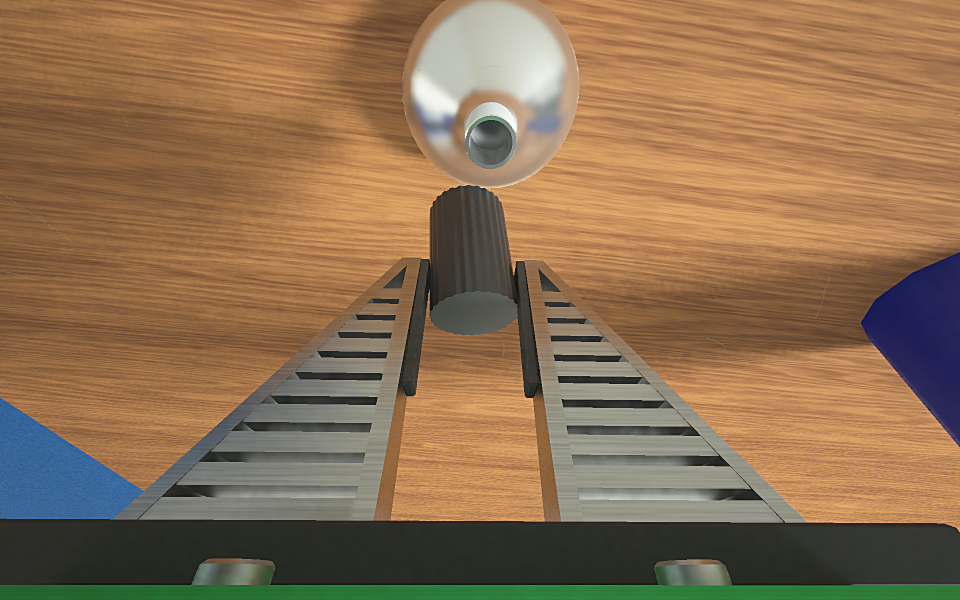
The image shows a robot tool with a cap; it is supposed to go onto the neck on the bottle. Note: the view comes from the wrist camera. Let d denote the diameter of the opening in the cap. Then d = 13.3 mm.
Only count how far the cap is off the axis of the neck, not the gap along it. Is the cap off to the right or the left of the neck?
It's off to the left.
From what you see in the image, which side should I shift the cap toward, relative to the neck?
The right
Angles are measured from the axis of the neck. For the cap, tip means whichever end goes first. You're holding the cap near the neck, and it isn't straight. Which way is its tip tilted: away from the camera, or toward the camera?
toward
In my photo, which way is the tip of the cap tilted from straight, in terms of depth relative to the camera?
Toward the camera
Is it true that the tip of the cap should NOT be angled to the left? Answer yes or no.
yes
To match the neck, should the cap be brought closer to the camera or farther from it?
Closer
